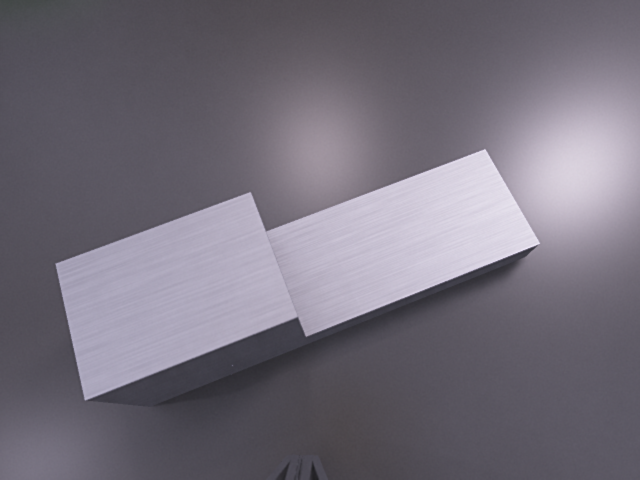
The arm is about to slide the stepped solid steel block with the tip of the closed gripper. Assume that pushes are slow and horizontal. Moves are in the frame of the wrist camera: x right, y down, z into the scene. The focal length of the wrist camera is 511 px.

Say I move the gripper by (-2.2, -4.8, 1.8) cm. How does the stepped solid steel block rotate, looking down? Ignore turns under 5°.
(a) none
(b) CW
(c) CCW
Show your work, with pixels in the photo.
The push goes from (302, 468) to (227, 273).
In the photo, it goes mostly up.
The center of mass is at (265, 286). Projected to the push's height, it's at (257, 272).
The push's line passes left of the center of mass.
Pushing up, left of the center of mass, turns it clockwise.
Answer: b
